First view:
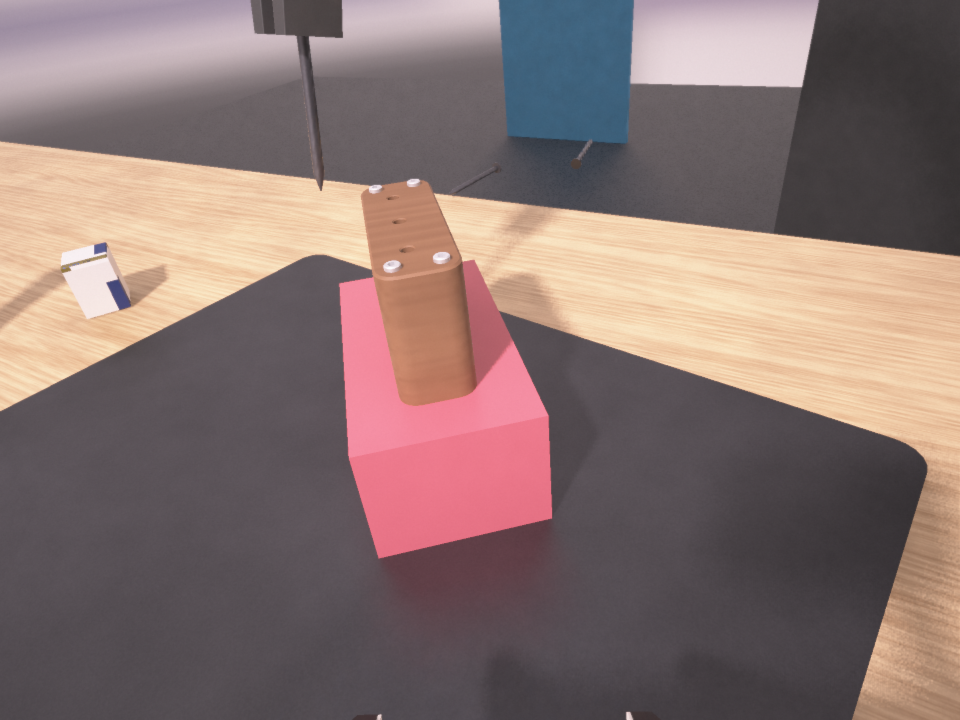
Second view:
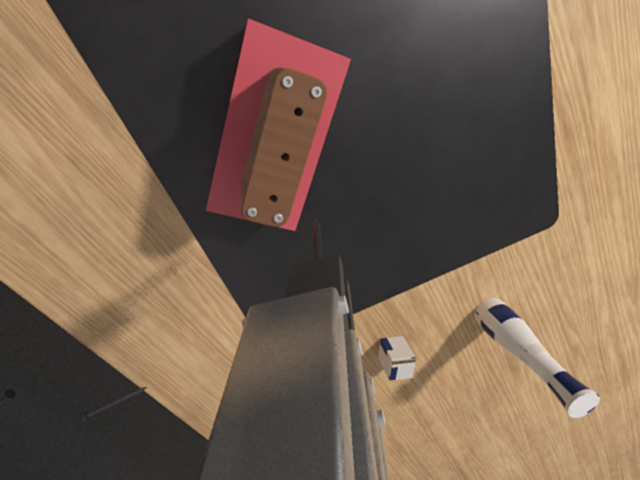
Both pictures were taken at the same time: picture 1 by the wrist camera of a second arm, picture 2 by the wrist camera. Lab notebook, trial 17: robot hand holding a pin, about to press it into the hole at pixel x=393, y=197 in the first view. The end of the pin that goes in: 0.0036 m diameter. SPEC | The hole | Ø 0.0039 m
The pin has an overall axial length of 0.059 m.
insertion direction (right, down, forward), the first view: [0.09, 0.81, 0.58]
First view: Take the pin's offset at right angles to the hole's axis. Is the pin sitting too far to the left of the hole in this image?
Yes
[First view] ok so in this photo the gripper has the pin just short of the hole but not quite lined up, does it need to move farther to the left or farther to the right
farther to the right
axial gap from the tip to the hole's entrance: 5 mm
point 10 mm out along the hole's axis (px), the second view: (274, 205)
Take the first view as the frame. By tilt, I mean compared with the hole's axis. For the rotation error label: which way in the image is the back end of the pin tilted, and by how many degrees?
Right, 6.7°
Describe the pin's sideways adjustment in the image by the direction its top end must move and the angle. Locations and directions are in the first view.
Left, 6.7°
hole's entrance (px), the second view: (273, 198)
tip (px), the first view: (321, 190)
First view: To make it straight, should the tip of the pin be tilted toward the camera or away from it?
The tip should be tilted 8.8° away from the camera.
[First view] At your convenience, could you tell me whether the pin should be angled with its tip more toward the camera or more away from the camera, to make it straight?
Away
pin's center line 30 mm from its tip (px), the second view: (317, 253)
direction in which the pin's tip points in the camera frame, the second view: [-0.04, -0.53, 0.85]
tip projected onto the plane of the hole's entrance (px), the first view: (324, 204)
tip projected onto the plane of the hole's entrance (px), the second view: (314, 216)
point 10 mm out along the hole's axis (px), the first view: (387, 167)
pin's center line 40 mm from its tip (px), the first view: (304, 55)
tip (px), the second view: (315, 219)
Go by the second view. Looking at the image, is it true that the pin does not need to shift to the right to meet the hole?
Yes
